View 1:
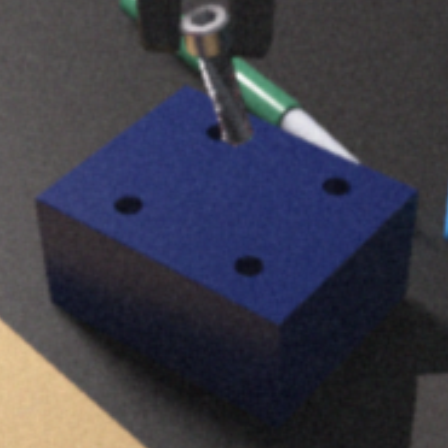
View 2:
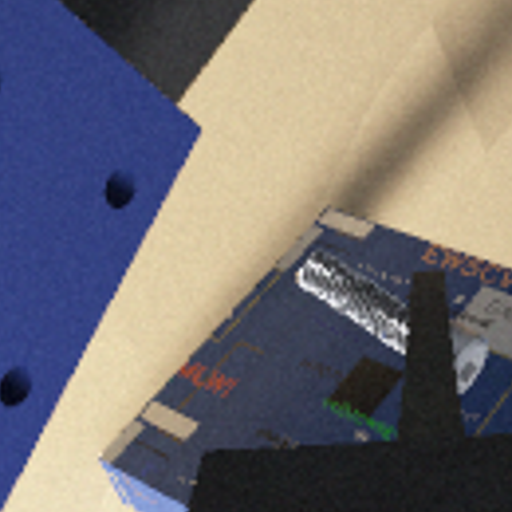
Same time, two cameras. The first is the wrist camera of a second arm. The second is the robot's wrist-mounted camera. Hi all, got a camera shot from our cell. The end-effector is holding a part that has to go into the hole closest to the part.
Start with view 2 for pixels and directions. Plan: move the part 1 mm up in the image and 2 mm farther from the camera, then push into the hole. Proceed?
No. That move goes the wrong way. Swing the part's back end 12° up in the image and 6° closer to the camera, pivoting on its tip. Shift the part 1 mm up in the image and 2 mm closer to the camera. Then slide it straight in.
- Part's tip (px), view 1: (239, 136)
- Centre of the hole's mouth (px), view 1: (249, 266)
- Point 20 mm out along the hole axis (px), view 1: (249, 194)
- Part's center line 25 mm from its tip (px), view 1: (206, 27)
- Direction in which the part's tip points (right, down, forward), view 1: [0.20, 0.64, 0.74]
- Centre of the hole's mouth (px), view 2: (120, 187)
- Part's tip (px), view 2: (311, 266)
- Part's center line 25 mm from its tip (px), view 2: (456, 362)
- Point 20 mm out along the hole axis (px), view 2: (218, 224)
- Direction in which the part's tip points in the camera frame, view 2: [-0.73, -0.47, 0.50]
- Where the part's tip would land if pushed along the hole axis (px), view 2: (128, 197)
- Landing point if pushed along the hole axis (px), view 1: (240, 271)

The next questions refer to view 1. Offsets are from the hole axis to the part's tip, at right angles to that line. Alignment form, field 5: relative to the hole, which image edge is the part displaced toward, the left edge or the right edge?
Left edge
